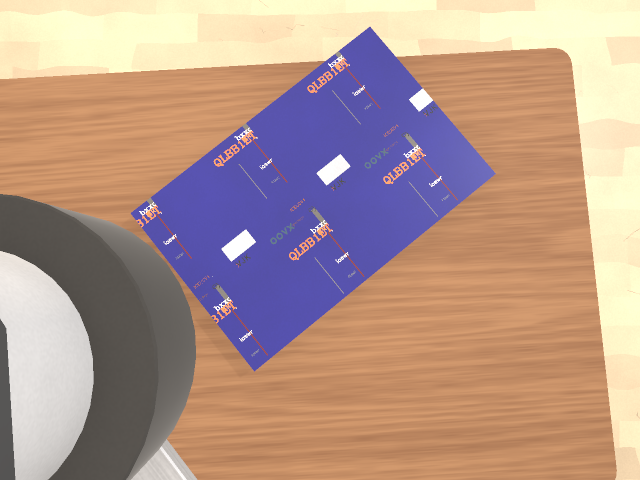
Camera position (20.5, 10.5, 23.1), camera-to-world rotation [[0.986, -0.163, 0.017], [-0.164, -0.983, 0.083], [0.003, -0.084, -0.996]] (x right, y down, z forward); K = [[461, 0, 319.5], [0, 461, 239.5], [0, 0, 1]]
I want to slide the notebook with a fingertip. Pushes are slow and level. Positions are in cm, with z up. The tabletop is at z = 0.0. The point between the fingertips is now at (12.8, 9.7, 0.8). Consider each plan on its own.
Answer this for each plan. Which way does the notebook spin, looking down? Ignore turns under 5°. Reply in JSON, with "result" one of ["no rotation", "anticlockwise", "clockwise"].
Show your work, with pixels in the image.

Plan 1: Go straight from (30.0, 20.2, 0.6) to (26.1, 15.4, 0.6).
Center of mass: (314, 195)
Path: (471, 59) to (413, 163)
Looking along the push, its line passes 3.5 cm left of the center of mass.
Pushing on the left turns it clockwise.
Answer: {"result": "clockwise"}

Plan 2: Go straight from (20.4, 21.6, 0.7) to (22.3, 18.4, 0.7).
Center of mass: (314, 195)
Path: (280, 60) to (327, 116)
Looking along the push, its line passes 3.0 cm left of the center of mass.
Pushing on the left turns it clockwise.
Answer: {"result": "clockwise"}

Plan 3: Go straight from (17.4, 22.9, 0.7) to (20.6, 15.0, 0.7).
Center of mass: (314, 195)
Path: (217, 46) to (304, 189)
Looking along the push, its line passes 0.3 cm right of the center of mass.
That leaves almost no lever to turn it.
Answer: {"result": "no rotation"}
